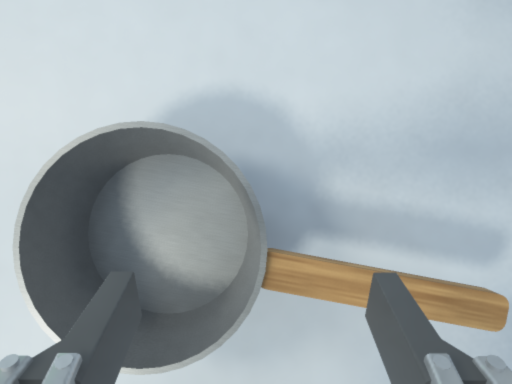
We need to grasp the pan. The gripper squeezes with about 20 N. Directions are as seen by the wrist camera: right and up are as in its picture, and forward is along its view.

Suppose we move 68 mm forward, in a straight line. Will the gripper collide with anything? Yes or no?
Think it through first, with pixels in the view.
Path of the gripper's tip: [253, 295] to [253, 260]
Height above the table: 120 mm to 52 mm
After 53 mm, a finger hits the pan at [336, 282].
Answer: Yes

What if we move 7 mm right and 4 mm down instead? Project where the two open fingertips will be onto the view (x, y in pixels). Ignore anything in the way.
[155, 304] and [385, 305]

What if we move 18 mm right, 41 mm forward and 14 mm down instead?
[199, 298] and [377, 298]

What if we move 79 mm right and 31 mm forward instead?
[318, 276] and [506, 276]

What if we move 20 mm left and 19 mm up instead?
[88, 247] and [319, 247]

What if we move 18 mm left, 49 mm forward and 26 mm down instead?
[136, 314] and [306, 314]

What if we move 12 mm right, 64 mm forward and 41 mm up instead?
[194, 194] and [352, 194]
